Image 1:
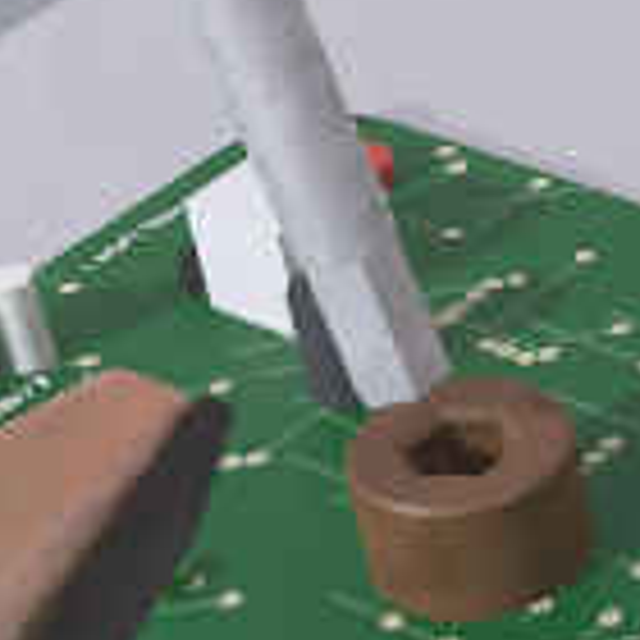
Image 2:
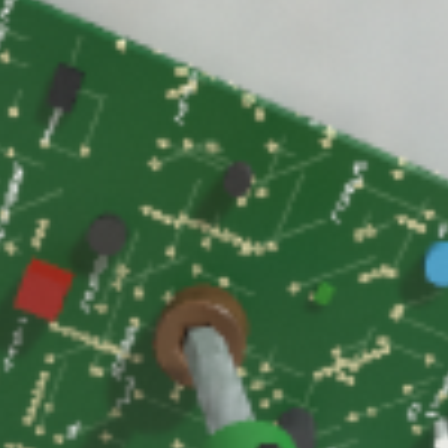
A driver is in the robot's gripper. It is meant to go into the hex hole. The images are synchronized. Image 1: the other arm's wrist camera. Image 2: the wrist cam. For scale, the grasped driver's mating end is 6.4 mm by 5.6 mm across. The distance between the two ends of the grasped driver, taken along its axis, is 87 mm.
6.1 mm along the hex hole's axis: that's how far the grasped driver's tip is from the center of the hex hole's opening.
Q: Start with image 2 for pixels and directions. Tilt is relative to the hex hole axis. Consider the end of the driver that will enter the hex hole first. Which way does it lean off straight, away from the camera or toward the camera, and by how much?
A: Toward the camera, 2°
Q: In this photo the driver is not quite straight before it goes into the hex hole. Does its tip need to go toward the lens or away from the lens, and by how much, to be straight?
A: Away from the lens, 2°
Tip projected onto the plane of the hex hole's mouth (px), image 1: [424, 467]
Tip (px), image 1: [407, 387]
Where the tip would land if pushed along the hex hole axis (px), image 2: [206, 329]
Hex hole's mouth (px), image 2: [198, 346]
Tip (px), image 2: [203, 343]
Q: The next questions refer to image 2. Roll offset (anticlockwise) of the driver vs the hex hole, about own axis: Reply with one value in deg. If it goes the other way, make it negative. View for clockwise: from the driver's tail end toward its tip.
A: 1
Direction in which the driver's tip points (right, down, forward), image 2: [-0.17, -0.55, 0.82]
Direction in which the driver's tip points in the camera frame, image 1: [0.27, 0.84, 0.47]
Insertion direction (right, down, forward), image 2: [0.06, -0.47, 0.88]
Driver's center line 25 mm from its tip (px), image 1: [250, 16]
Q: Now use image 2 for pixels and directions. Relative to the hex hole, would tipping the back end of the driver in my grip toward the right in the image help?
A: No
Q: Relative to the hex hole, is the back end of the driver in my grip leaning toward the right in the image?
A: Yes
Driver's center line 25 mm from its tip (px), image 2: [231, 424]
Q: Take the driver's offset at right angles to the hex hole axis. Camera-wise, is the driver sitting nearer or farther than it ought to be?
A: nearer
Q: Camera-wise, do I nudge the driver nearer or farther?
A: farther
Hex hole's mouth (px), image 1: [459, 440]
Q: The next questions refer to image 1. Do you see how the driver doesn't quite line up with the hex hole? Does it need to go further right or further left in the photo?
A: It needs to go further right.
